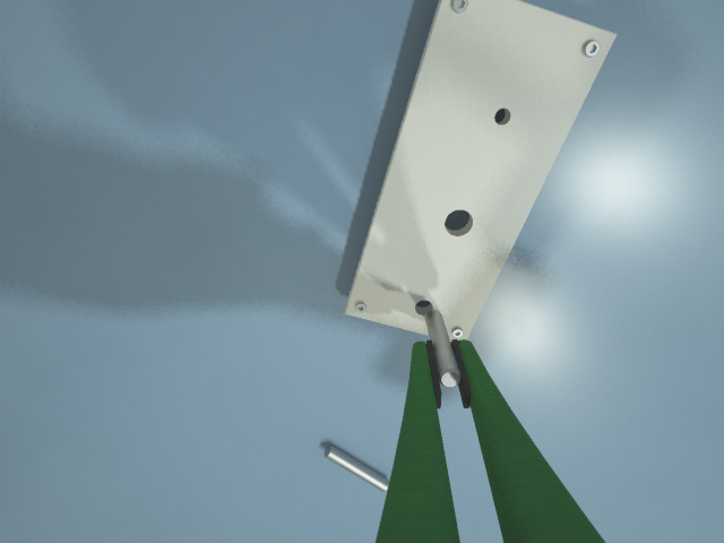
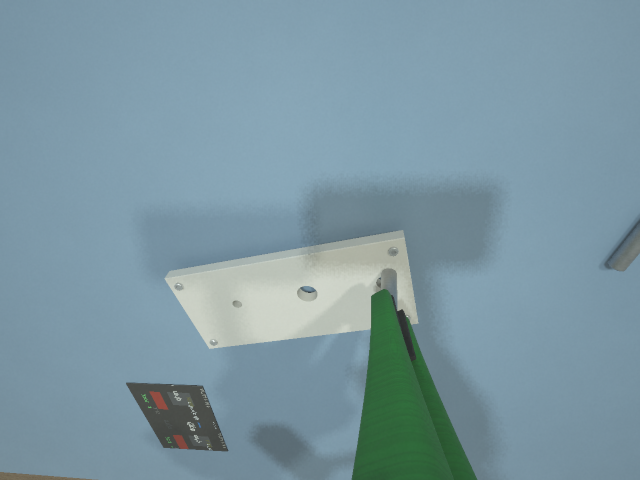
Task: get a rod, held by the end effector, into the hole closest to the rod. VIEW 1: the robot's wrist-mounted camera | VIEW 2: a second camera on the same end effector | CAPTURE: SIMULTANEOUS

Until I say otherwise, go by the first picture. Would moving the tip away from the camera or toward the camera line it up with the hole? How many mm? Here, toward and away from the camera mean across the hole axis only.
toward, 5 mm
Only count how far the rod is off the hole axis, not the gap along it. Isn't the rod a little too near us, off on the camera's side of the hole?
No
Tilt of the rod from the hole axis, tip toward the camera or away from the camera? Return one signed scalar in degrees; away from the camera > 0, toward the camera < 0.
4
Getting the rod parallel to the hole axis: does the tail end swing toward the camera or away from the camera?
away
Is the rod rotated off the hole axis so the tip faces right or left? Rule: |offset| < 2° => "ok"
ok
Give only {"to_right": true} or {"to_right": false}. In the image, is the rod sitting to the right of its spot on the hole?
{"to_right": true}
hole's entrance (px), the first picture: (423, 307)
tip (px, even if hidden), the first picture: (433, 317)
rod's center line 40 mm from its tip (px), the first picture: (450, 378)
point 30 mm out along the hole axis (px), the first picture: (432, 354)
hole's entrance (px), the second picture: (384, 282)
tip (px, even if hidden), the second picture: (388, 273)
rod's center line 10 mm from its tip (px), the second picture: (388, 288)
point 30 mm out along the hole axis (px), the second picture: (388, 332)
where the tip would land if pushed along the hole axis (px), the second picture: (388, 272)
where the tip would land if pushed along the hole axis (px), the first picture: (433, 317)
